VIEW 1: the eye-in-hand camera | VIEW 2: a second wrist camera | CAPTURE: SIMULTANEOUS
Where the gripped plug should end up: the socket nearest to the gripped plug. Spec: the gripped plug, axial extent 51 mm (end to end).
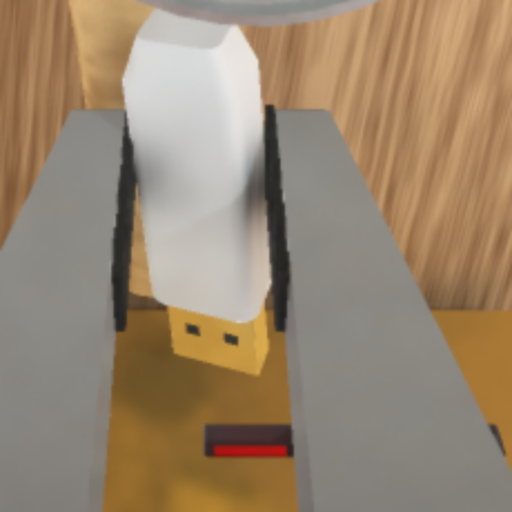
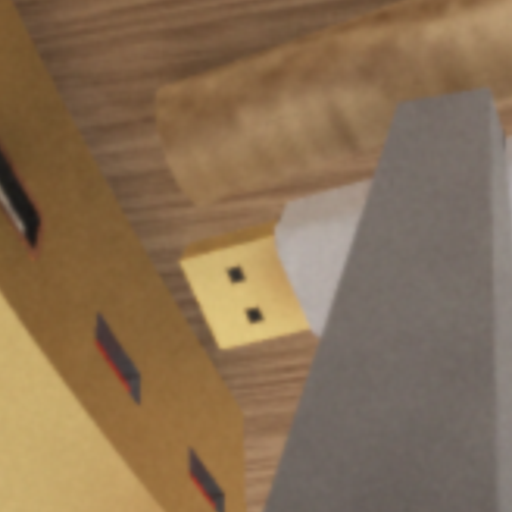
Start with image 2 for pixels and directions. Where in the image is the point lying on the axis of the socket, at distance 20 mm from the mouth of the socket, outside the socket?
(282,325)

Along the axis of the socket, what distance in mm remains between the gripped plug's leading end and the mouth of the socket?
12.0 mm

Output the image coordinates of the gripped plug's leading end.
(203,296)

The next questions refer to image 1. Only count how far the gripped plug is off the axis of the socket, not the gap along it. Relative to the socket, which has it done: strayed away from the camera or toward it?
away

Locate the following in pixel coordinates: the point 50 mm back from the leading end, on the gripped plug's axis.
(186,36)

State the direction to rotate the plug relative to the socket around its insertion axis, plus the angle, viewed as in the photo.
counterclockwise, 21°

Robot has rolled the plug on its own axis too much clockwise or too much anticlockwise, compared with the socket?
clockwise

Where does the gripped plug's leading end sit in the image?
(221,351)

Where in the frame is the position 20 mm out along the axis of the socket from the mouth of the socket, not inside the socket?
(253,324)

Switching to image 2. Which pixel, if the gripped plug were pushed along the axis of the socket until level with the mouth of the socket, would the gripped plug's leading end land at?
(106,317)

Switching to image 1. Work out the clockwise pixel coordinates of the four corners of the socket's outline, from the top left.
(203,423), (295,423), (298,457), (203,457)

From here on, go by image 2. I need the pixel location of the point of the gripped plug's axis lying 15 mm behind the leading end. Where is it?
(326,265)

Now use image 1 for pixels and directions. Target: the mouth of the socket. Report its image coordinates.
(250,440)

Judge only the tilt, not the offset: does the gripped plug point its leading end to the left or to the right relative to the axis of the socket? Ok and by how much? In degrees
Right, 5°

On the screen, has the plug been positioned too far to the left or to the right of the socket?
It has been positioned too far to the left.

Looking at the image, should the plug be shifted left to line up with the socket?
No

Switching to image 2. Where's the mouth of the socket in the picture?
(118,359)

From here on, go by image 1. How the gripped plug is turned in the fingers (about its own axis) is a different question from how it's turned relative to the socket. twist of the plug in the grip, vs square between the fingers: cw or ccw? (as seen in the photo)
cw

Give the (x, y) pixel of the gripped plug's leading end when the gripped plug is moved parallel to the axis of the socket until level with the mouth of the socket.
(220,418)

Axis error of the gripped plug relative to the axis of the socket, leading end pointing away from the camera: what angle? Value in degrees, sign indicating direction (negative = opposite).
4

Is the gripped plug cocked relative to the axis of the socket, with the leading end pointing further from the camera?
Yes

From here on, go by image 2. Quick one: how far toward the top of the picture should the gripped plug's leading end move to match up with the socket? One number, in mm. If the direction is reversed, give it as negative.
-5.1

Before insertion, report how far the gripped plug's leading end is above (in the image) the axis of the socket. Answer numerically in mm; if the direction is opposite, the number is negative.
5.1
